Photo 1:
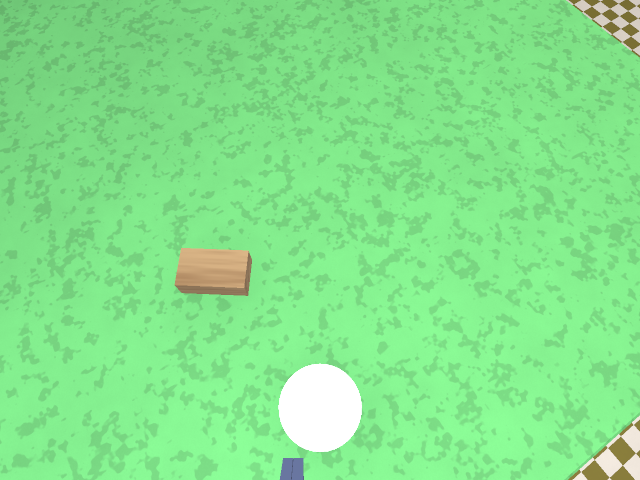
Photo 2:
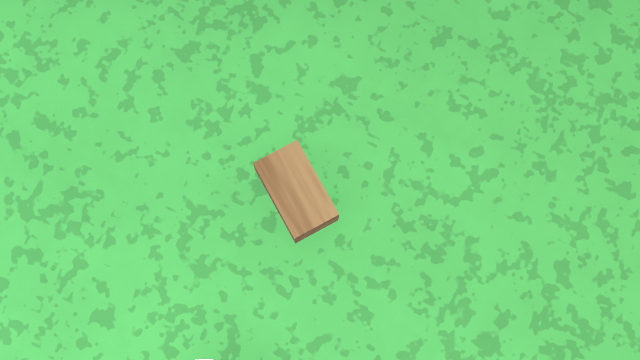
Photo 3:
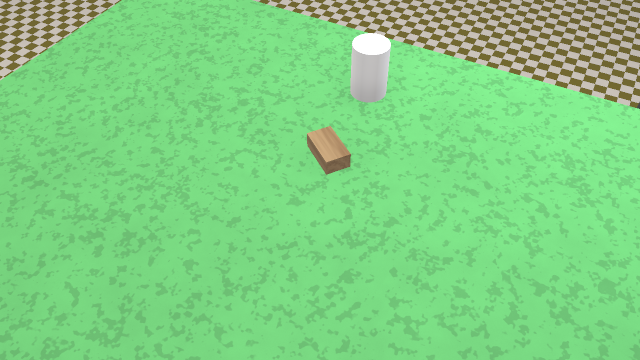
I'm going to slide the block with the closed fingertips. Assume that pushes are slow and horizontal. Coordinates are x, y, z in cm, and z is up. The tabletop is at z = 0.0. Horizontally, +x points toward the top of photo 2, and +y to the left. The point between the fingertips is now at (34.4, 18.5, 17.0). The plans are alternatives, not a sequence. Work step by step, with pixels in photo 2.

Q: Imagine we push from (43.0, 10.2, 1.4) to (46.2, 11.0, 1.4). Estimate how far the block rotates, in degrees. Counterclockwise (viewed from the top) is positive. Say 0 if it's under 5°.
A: Center of mass: (296, 191)
Path: (313, 262) to (301, 208)
Looking along the push, its line passes 0.1 cm right of the center of mass.
That leaves almost no lever to turn it.
Answer: 0

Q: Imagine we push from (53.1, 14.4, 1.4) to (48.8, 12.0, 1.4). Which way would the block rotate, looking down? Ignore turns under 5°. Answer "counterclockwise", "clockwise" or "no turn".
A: Center of mass: (296, 191)
Path: (245, 96) to (283, 165)
Looking along the push, its line passes 0.1 cm left of the center of mass.
That leaves almost no lever to turn it.
Answer: no turn

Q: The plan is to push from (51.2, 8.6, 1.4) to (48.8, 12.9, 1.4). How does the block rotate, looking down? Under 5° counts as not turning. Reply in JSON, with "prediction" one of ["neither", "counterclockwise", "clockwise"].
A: Center of mass: (296, 191)
Path: (341, 126) to (267, 165)
Looking along the push, its line passes 2.1 cm right of the center of mass.
Pushing on the right turns it counterclockwise.
Answer: {"prediction": "counterclockwise"}
